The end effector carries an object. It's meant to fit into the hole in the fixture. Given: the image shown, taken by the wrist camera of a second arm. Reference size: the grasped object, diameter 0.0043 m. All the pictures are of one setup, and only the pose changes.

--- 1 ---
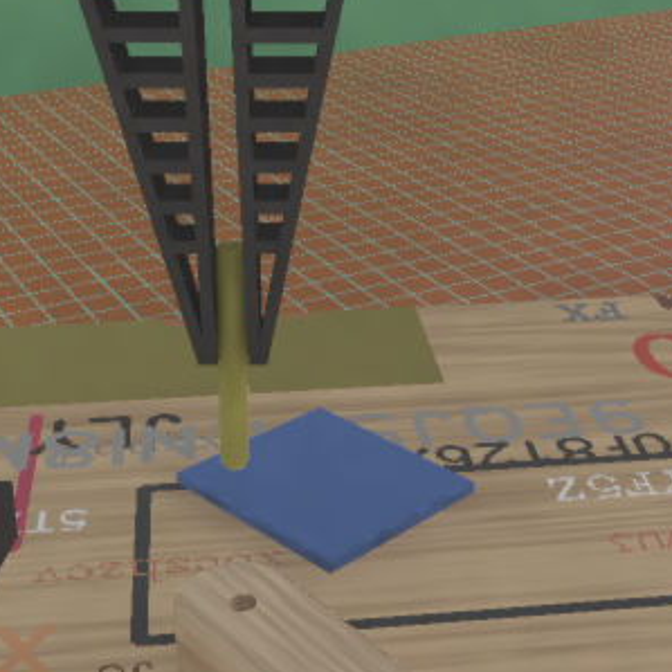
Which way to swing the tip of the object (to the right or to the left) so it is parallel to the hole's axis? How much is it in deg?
2.2° right

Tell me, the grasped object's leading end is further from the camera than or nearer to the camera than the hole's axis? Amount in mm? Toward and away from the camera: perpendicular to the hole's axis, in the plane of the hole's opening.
0 mm

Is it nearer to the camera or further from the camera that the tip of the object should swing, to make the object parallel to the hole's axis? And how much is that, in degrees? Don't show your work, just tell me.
3.4° further
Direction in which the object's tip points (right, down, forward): [-0.04, 0.89, 0.46]

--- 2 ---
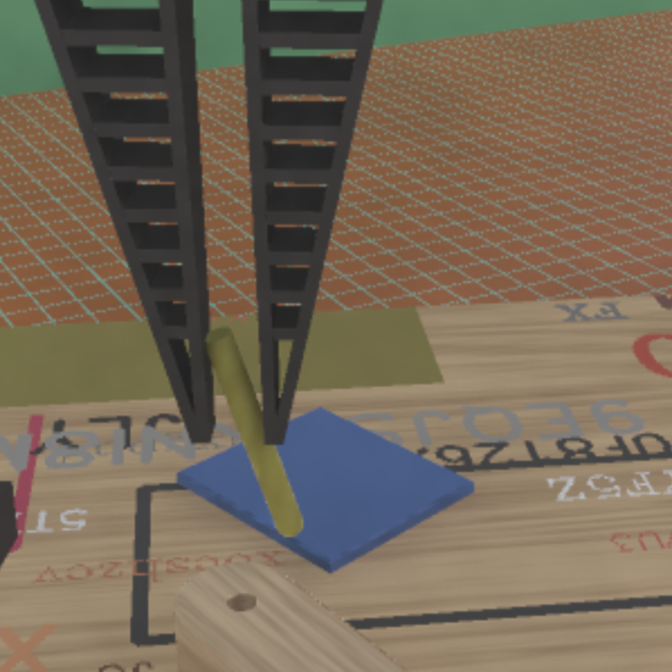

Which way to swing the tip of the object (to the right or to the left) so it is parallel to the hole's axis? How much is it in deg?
16.2° left

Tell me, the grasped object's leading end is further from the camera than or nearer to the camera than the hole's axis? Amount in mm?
5 mm nearer
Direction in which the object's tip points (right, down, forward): [0.27, 0.82, 0.51]

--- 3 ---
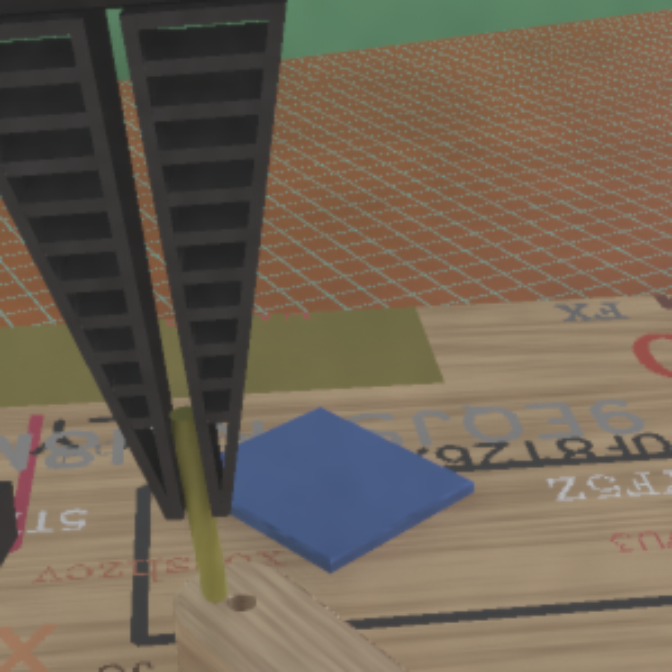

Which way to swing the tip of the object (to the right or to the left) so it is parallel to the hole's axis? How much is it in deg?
4.7° left

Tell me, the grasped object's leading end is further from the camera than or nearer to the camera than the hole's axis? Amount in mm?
0 mm

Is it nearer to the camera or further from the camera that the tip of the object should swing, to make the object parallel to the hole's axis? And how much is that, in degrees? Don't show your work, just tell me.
2.0° nearer
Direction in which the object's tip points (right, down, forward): [0.07, 0.83, 0.55]

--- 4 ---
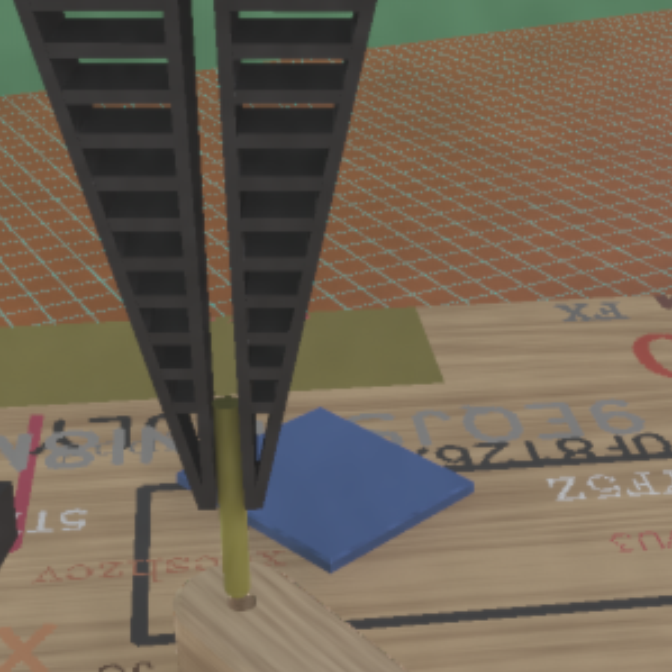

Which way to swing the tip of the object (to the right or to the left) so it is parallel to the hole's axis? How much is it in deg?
0.0°

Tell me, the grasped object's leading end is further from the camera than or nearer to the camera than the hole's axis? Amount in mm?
1 mm nearer

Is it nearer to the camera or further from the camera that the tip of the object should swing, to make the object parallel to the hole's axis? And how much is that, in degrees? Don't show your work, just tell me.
0.0°
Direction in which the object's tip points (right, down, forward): [-0.01, 0.86, 0.52]

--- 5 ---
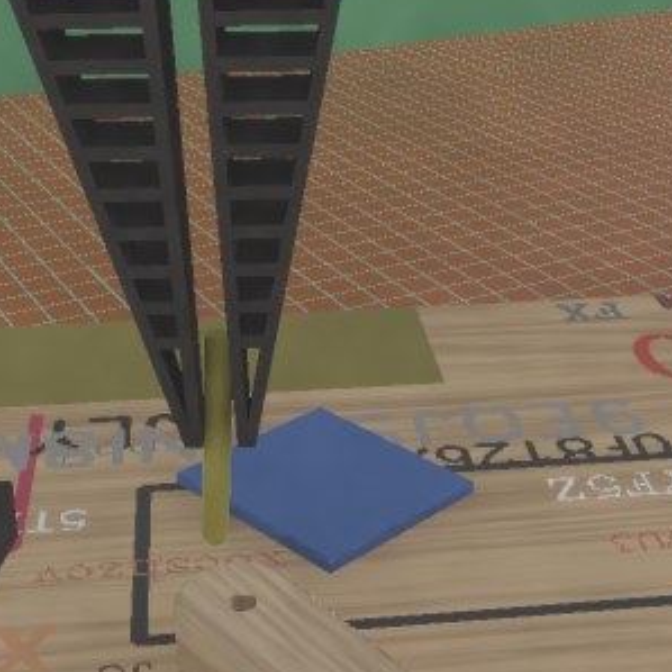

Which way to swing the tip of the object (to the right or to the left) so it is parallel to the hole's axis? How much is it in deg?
4.5° right

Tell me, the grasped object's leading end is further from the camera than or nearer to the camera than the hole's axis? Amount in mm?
1 mm further

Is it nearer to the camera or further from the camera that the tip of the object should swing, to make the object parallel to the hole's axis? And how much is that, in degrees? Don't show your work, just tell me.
4.5° further
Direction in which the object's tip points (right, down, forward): [-0.07, 0.90, 0.44]

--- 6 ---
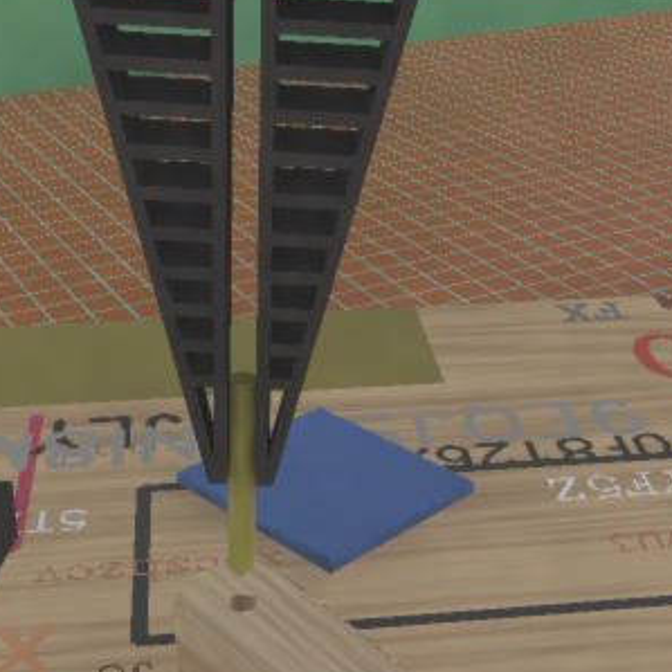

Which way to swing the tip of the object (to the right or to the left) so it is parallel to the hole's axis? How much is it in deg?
3.2° right

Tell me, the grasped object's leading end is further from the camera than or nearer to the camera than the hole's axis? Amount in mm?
2 mm further
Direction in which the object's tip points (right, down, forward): [-0.06, 0.86, 0.51]

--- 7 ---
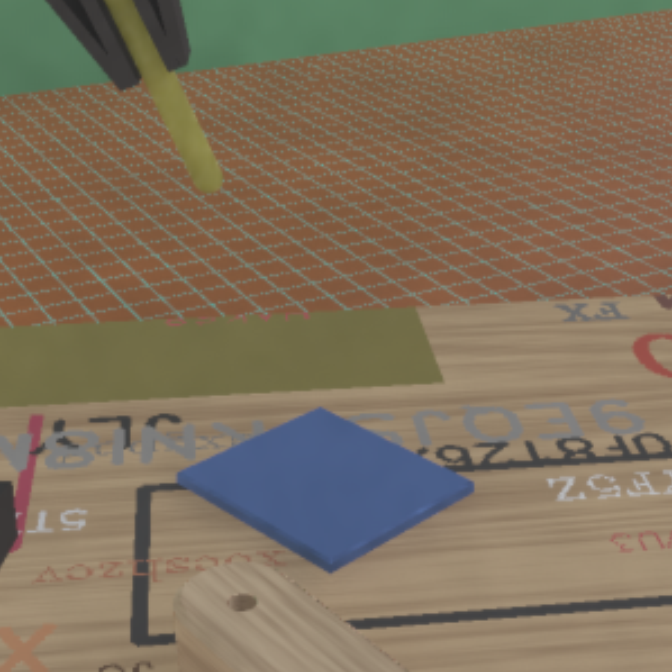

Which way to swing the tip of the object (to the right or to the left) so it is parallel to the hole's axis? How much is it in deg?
21.4° left

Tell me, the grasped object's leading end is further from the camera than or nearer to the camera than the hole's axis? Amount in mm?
8 mm further

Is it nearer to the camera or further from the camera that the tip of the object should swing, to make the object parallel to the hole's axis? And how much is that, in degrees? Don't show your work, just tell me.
2.8° nearer
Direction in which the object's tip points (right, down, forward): [0.35, 0.75, 0.56]

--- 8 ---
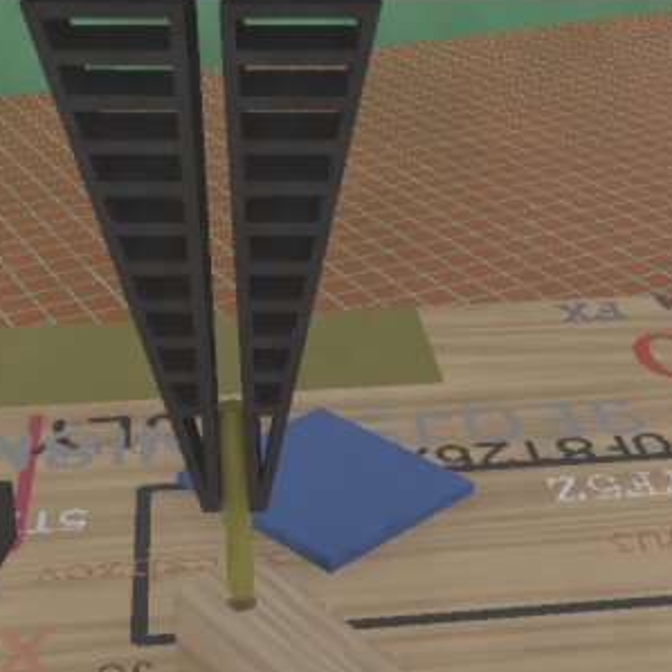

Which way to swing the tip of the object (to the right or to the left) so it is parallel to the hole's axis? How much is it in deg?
0.0°

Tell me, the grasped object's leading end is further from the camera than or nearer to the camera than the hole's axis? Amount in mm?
0 mm

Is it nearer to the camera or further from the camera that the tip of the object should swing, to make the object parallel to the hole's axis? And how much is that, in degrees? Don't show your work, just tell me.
0.0°
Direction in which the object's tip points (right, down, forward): [-0.01, 0.86, 0.52]
